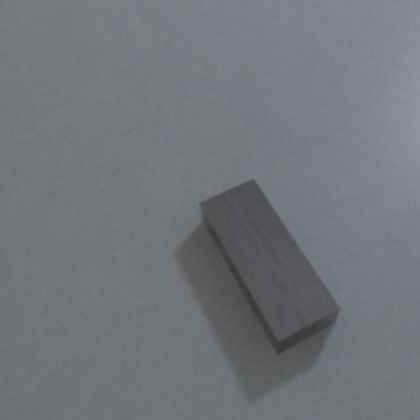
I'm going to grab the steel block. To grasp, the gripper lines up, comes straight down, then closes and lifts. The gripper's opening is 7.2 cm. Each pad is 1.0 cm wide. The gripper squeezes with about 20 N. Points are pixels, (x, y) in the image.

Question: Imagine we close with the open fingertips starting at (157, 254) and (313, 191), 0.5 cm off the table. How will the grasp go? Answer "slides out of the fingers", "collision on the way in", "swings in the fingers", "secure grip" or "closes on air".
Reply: secure grip
